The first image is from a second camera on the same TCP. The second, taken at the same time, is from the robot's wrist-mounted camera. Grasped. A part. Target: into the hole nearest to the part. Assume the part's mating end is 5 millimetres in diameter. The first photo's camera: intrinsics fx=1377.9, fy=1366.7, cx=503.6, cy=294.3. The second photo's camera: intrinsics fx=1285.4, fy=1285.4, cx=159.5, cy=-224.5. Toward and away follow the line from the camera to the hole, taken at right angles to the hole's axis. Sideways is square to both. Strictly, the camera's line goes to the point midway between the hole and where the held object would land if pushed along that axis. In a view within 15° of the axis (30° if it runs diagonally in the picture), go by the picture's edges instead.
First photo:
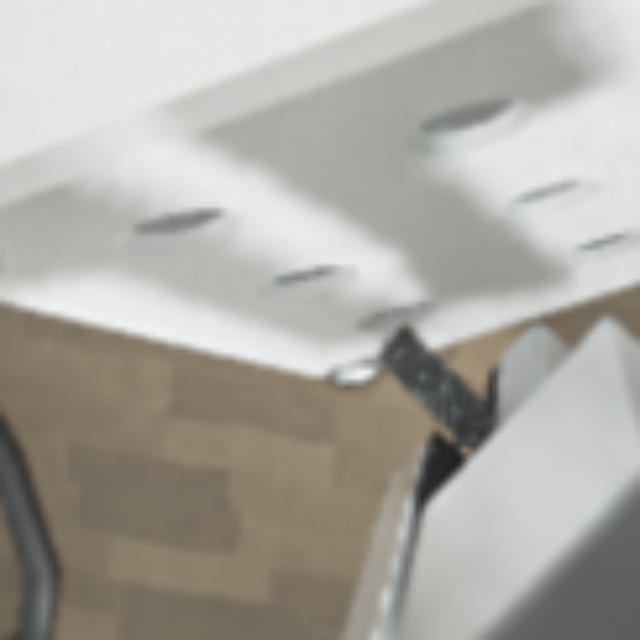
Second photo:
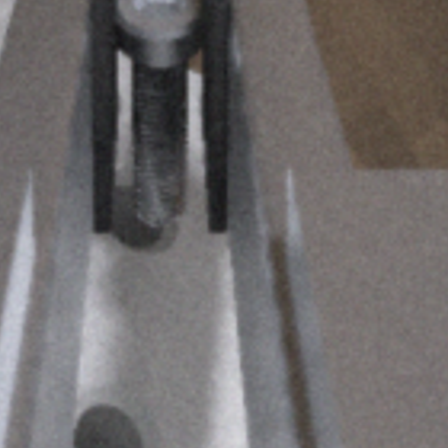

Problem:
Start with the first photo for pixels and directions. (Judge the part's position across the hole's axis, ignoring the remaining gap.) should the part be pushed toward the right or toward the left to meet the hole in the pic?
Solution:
toward the right
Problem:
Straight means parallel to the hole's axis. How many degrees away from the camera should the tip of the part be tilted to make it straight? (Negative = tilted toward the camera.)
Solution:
-4°
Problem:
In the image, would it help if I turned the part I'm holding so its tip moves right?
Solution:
Yes
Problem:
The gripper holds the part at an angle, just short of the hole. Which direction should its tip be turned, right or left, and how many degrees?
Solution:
Right, 29 degrees
